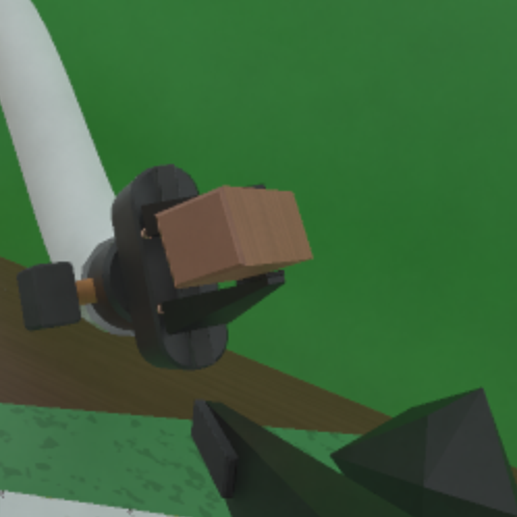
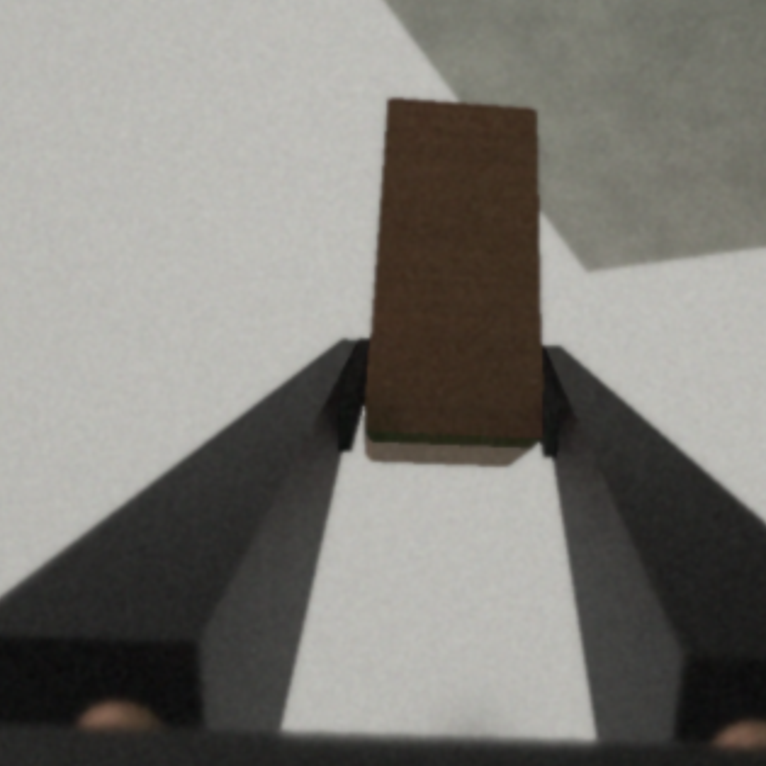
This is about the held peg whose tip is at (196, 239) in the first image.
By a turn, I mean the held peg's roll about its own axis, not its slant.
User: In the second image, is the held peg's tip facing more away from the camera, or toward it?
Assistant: away

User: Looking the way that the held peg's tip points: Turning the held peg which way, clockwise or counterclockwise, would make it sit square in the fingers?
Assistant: counterclockwise

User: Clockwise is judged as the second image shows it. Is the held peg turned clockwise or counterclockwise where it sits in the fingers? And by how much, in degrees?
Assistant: clockwise, 5°

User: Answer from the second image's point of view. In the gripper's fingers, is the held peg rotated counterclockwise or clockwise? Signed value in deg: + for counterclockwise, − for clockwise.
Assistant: -5
